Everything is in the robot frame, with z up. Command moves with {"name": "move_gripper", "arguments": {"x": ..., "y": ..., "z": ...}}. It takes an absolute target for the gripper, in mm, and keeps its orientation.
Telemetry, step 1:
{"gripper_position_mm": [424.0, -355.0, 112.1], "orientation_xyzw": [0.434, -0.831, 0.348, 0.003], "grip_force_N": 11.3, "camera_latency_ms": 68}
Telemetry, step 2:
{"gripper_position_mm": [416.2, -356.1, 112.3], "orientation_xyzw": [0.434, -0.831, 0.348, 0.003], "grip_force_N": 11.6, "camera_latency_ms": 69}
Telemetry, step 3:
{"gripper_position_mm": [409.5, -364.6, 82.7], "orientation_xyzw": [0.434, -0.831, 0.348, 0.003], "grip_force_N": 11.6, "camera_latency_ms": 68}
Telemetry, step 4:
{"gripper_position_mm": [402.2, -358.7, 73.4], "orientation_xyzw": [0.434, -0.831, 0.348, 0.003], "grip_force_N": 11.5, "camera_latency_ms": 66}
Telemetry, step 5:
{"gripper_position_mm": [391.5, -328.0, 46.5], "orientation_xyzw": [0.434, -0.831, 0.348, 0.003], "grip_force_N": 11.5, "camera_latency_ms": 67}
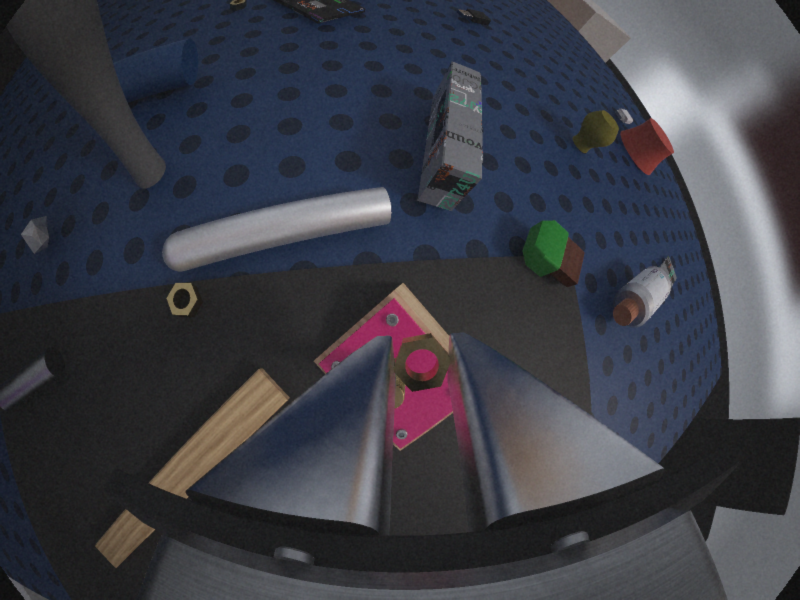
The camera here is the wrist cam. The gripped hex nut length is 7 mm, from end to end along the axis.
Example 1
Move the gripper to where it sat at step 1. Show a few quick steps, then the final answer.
Now at [391.5, -328.0, 46.5]
Move by [32.5, -27.0, 65.6]
x: 391.5 + 32.5 = 424.0
y: -328.0 - 27.0 = -355.0
z: 46.5 + 65.6 = 112.1
Answer: {"name": "move_gripper", "arguments": {"x": 424.0, "y": -355.0, "z": 112.1}}
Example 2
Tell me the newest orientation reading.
[0.434, -0.831, 0.348, 0.003]
